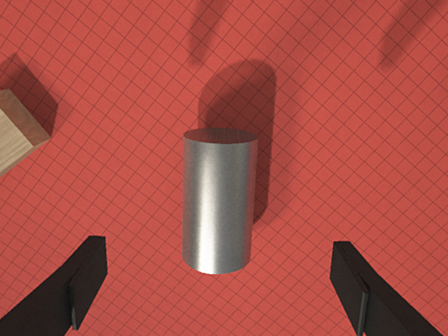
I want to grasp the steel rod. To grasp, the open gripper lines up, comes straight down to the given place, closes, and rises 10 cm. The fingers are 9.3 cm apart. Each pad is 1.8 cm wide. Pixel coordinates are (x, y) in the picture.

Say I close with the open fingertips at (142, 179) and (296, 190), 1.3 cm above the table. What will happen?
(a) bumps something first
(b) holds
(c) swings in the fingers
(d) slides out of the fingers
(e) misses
b
